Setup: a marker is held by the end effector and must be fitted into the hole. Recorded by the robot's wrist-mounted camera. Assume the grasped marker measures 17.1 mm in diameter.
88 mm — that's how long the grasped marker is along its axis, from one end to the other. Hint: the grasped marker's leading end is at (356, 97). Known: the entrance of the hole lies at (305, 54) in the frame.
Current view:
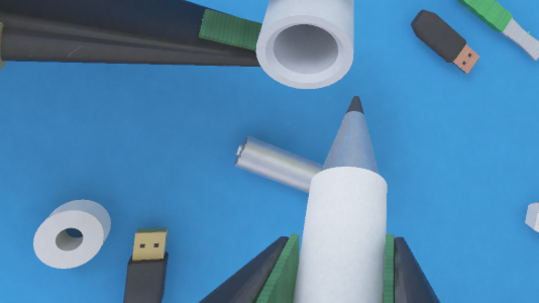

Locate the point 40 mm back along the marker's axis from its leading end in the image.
(342, 258)

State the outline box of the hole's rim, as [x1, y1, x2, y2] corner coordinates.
[272, 28, 338, 78]

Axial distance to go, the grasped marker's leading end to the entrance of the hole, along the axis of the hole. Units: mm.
20 mm

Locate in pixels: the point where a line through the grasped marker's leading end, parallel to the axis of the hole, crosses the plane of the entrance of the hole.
(356, 49)

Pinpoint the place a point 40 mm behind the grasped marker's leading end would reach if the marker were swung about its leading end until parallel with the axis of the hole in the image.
(356, 246)

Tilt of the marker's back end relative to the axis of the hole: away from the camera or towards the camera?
Away

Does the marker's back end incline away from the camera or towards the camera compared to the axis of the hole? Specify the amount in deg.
Away, 7.8°

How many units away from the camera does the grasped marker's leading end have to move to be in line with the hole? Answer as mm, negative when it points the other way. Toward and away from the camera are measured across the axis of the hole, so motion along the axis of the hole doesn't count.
3

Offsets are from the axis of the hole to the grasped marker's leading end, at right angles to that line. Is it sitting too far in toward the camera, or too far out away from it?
Too far in toward the camera

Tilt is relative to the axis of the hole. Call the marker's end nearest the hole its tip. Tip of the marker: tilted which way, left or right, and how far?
3.2° to the right

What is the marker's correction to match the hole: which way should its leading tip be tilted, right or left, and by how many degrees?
Left, 3.2 degrees

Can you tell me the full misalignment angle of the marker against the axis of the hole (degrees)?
8.4°
